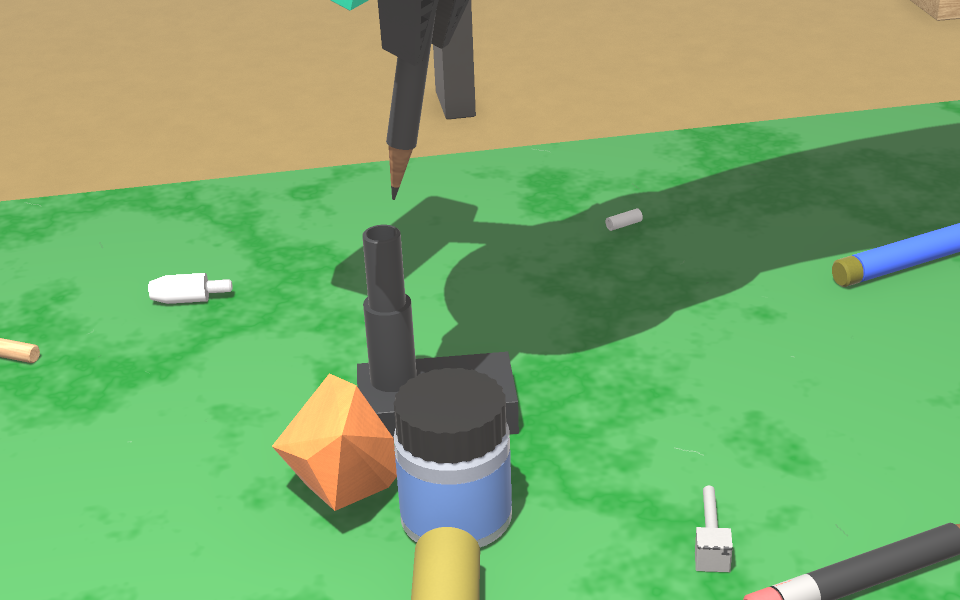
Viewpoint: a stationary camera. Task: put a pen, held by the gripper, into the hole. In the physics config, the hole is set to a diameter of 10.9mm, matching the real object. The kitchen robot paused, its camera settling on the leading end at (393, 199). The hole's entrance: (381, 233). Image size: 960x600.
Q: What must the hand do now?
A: Swing the pen's top 11 degrees to the left, pivoting on its leading end. Move the pen 0.0052 m to the left and 0.0014 m nearer to the camera. Then guide it straight in.
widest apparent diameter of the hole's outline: 31 px
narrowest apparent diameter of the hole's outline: 15 px
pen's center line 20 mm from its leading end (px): (400, 147)
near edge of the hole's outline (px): (381, 240)
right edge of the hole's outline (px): (396, 232)
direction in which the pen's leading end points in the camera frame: [-0.16, 0.86, 0.49]
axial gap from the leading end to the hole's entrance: 0.0124 m
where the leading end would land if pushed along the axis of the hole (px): (395, 230)
